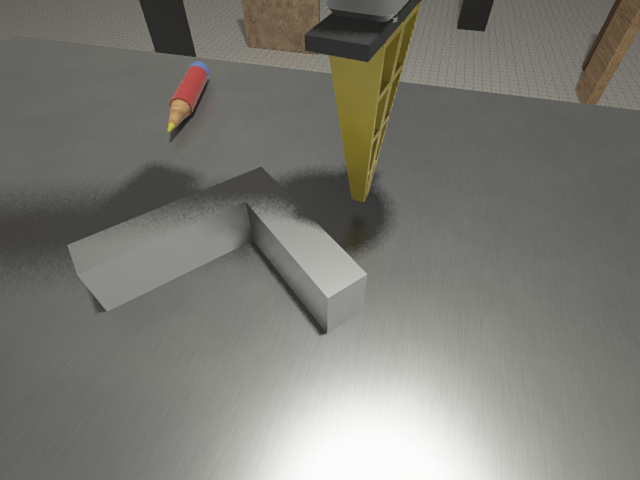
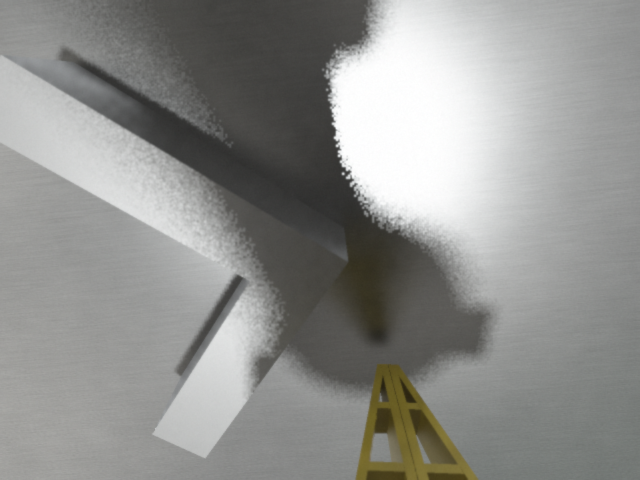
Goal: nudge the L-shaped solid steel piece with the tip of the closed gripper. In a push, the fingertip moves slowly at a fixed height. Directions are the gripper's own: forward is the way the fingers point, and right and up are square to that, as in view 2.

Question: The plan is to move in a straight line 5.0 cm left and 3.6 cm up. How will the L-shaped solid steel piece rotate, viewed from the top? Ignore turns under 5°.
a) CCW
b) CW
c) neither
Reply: c

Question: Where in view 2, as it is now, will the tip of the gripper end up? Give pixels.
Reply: (257, 287)

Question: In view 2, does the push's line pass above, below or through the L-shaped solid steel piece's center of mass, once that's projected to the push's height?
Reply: Through it

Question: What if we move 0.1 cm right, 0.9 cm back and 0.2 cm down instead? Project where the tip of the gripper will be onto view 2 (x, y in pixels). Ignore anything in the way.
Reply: (393, 393)

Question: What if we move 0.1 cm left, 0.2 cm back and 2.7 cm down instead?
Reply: (379, 429)
